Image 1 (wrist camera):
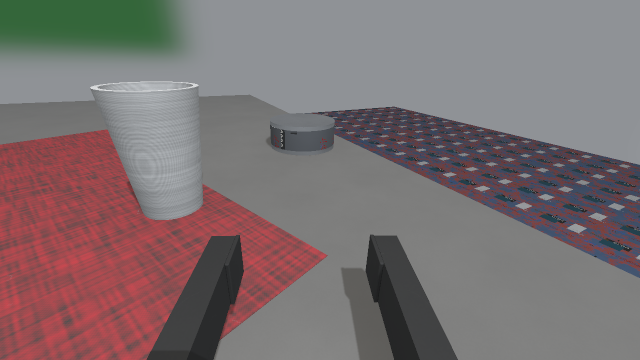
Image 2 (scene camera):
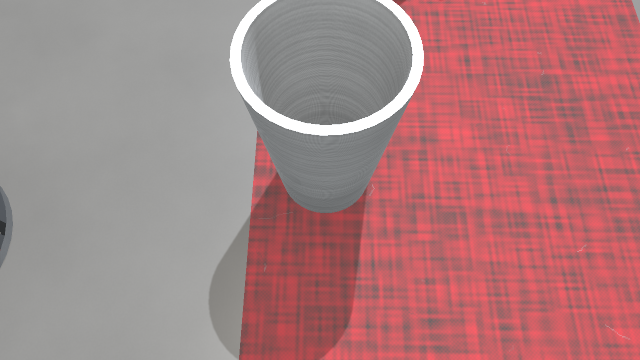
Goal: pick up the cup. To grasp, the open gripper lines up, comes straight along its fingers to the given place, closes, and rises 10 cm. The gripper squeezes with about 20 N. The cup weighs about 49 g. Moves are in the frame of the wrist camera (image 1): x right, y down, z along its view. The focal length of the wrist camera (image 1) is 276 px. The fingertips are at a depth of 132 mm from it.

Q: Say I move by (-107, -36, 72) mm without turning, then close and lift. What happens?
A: It's held firmly, and lifts cleanly.
